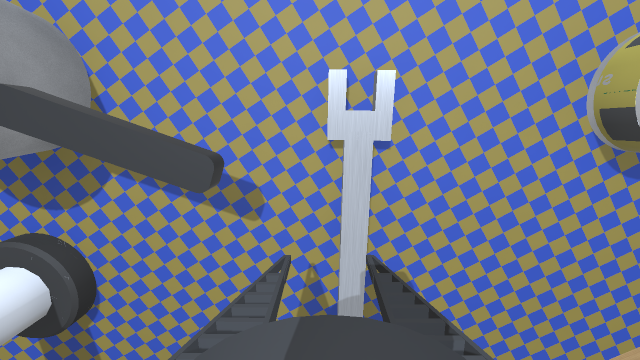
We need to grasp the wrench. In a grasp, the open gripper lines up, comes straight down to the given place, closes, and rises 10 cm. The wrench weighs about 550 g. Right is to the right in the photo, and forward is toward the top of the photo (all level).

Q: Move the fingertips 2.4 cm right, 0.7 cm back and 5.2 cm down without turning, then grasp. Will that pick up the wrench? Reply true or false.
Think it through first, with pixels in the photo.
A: Open fingertips: (329, 234) and (386, 234)
Their height above the table: 0.6 cm
Way in: clear.
The fingers overlap it by 0.6 cm from their tips.
Width at the pads: 2.0 cm
Once gripped, the pads press on it head-on.
Weight: about 550 g
Center of mass: (354, 222), 1.0 cm horizontally from the middle of where it's gripped
The pads can hold that.
Answer: true

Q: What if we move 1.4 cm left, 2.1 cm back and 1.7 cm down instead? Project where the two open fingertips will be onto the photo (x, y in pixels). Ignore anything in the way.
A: (275, 273) and (340, 273)

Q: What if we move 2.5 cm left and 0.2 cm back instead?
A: (249, 260) and (323, 260)

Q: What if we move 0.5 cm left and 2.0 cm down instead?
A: (288, 243) and (354, 242)
